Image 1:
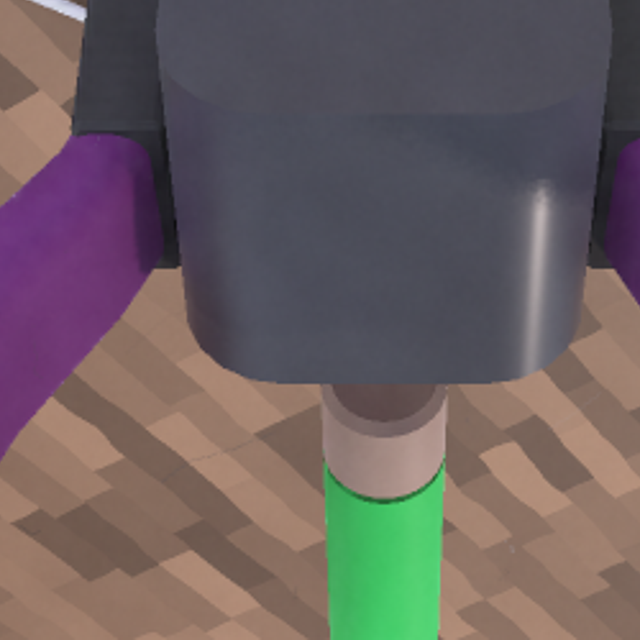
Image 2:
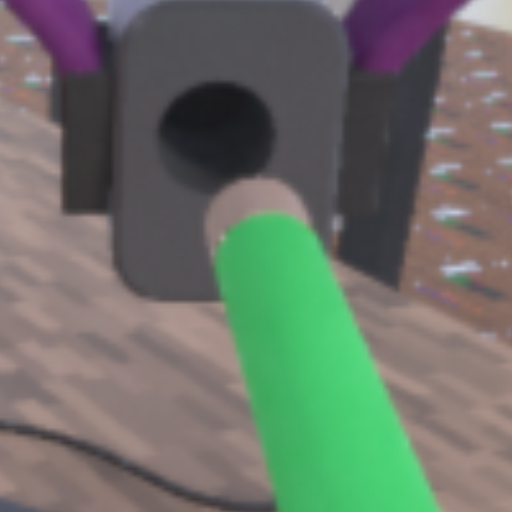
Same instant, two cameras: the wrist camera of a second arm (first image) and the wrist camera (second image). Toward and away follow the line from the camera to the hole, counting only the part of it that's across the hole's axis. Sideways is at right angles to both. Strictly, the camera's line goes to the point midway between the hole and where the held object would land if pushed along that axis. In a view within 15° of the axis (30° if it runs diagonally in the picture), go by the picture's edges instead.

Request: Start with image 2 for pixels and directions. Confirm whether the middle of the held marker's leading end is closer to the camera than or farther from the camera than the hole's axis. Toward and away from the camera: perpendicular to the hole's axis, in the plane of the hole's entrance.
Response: farther
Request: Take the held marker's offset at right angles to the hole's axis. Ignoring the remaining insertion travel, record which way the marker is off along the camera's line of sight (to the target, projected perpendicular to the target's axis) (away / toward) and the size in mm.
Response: Away, 2 mm
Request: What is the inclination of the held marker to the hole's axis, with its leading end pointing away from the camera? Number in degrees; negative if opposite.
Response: 0
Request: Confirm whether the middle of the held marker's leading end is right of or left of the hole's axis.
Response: right
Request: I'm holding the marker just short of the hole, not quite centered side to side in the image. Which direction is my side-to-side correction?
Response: Leftward.
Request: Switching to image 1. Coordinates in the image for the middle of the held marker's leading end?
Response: x=384, y=377
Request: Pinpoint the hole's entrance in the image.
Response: x=362, y=204
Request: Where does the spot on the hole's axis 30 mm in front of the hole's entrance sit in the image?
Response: x=364, y=414
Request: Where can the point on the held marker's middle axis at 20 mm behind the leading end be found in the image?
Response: x=384, y=496
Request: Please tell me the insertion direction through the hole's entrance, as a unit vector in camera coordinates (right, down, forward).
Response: [0.00, -0.75, -0.66]
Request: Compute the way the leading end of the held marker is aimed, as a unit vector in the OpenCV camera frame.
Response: [0.00, -0.75, -0.66]
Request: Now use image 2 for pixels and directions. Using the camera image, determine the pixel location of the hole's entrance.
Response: x=215, y=138
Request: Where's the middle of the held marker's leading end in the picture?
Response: x=254, y=221
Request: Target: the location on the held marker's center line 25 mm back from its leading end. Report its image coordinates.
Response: x=286, y=313
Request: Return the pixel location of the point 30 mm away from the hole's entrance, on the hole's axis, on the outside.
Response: x=243, y=222
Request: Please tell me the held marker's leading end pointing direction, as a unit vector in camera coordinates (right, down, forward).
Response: [0.00, -0.44, 0.90]
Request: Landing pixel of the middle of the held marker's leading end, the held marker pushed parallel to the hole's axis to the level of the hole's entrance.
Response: x=228, y=149
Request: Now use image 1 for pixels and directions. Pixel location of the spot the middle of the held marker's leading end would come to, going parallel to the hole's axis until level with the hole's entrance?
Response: x=384, y=190
